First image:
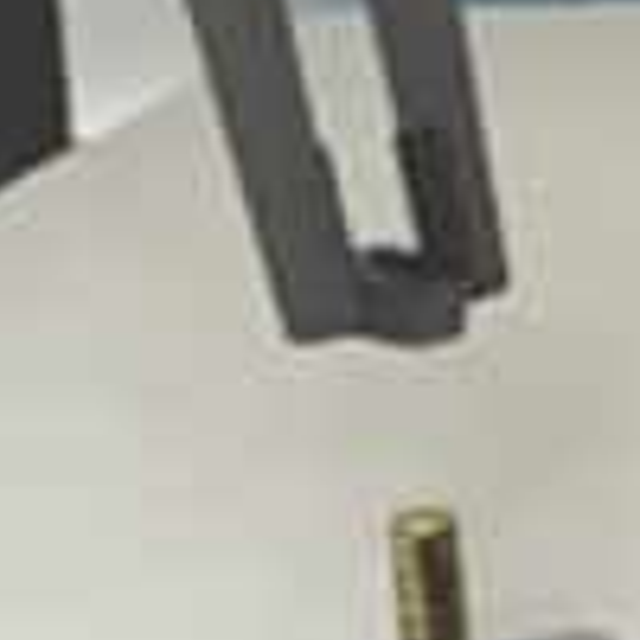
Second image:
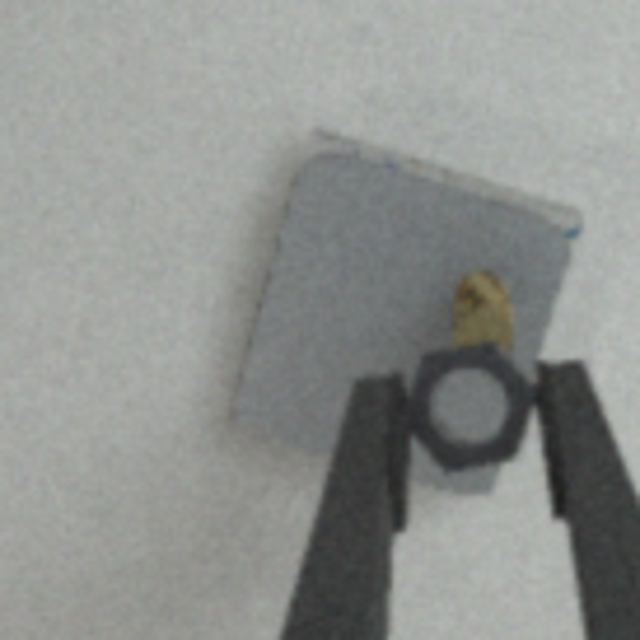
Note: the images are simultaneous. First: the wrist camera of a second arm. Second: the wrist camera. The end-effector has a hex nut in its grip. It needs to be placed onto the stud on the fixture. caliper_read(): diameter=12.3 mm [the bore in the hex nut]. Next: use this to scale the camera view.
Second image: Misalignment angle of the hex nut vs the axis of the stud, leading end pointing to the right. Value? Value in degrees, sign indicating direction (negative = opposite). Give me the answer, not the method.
7
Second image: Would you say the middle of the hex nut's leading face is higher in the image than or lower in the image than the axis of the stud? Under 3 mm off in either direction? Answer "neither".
lower
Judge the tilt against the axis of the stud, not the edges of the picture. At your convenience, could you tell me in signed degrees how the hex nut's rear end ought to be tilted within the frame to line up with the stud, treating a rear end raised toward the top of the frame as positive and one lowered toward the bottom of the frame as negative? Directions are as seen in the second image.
-12°
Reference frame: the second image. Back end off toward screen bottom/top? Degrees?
Toward screen top, 12°
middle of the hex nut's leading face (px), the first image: (396, 326)
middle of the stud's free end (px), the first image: (423, 516)
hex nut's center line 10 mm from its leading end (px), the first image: (404, 266)
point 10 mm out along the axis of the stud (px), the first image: (417, 457)
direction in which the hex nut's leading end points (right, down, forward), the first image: [-0.14, 0.96, 0.23]
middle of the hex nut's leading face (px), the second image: (475, 404)
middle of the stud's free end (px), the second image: (483, 336)
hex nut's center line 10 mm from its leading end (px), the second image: (468, 407)
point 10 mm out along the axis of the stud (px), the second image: (484, 348)
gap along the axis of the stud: 0.030 m
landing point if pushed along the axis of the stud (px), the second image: (474, 363)
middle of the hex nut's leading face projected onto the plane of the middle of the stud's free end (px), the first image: (413, 507)
